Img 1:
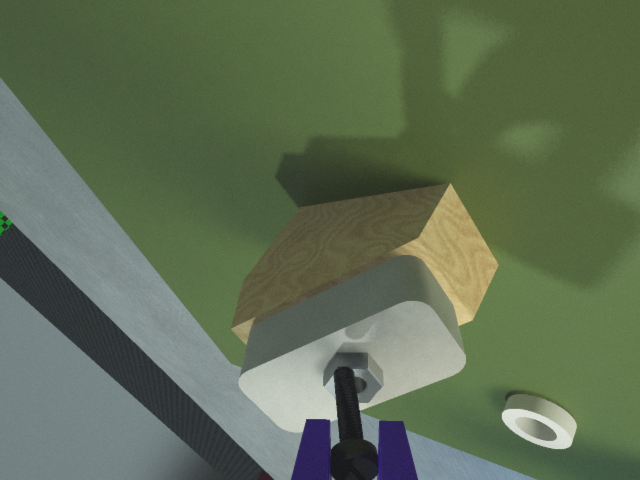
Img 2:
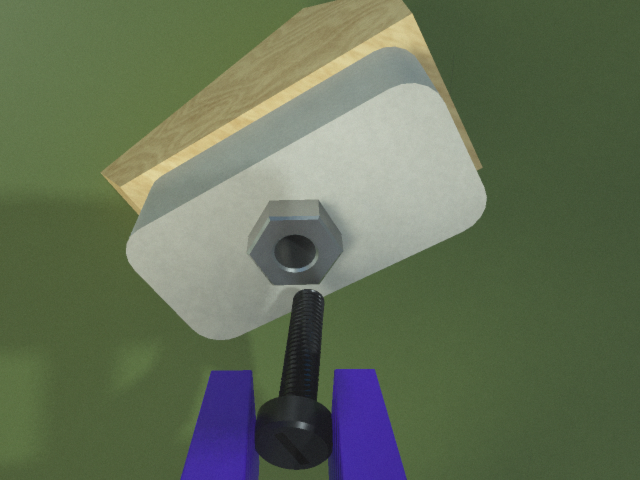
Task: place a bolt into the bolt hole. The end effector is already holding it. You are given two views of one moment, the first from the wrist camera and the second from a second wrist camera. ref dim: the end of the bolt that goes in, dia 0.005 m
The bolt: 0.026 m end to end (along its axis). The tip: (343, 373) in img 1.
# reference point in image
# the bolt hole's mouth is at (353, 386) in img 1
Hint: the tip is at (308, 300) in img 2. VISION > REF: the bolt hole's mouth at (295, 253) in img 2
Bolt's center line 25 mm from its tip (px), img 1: (354, 468)
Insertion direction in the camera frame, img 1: [0.06, -0.56, 0.83]
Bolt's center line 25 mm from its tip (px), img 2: (292, 442)
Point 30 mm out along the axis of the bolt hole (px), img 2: (295, 417)
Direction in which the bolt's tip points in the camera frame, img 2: [0.07, -0.59, 0.80]
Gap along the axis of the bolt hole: 0.0024 m
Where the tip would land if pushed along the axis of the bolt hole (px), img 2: (308, 290)
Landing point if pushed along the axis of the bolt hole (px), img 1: (344, 365)
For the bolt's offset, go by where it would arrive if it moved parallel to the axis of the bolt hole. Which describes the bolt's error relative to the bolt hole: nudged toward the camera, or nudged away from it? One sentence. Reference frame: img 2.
It's nudged away from the camera.
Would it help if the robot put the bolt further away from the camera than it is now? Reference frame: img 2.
No
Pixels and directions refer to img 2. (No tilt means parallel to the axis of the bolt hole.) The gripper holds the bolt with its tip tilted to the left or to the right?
The tip is tilted to the right.
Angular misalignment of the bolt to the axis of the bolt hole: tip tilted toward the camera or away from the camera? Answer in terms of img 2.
Toward
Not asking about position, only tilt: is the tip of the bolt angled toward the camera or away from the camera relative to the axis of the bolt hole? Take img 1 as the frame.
Away
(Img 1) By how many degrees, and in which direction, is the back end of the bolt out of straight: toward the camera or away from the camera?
2°, toward the camera
